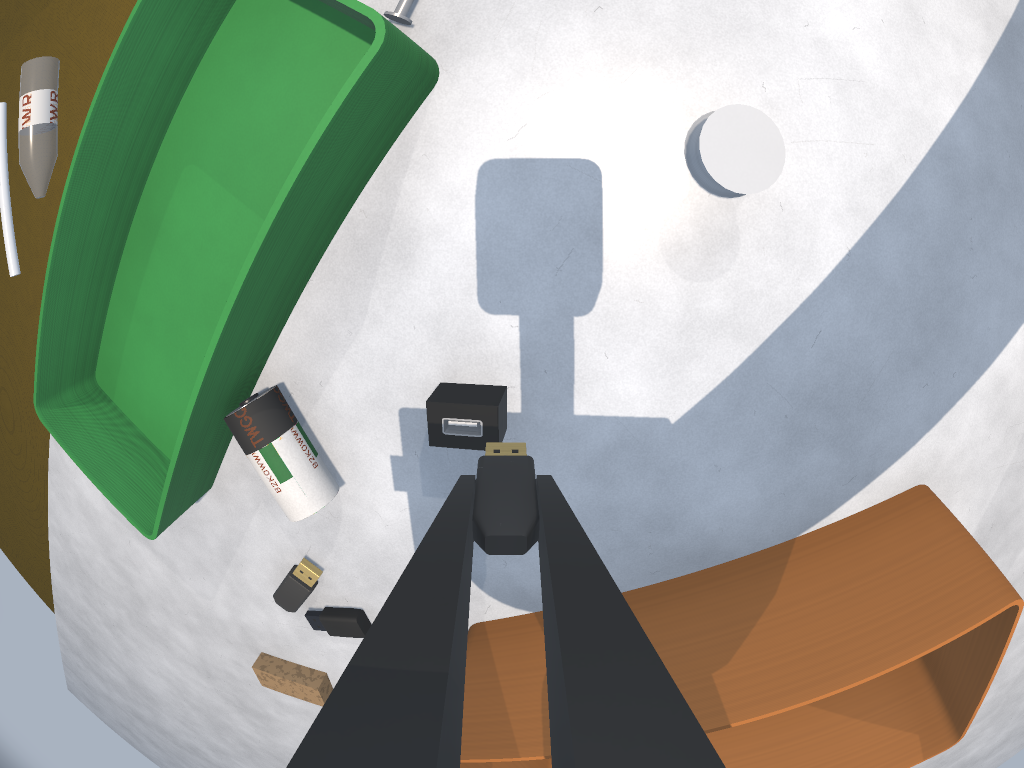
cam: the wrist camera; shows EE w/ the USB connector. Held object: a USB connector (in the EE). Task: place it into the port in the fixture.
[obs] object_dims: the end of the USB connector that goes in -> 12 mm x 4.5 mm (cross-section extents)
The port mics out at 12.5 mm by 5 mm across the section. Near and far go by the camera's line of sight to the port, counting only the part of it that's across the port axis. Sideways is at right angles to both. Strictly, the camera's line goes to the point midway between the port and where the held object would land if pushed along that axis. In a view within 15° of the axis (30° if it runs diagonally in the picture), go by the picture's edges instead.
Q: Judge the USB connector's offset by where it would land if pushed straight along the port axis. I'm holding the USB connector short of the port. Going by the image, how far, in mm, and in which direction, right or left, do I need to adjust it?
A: 15.3 mm, left
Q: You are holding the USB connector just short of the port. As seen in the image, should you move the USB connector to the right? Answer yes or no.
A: No
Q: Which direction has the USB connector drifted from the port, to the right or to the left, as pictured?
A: It has drifted to the right.
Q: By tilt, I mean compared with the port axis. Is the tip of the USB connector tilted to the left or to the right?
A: The tip is tilted to the left.
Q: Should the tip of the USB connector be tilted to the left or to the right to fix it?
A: The tip should be tilted to the right.
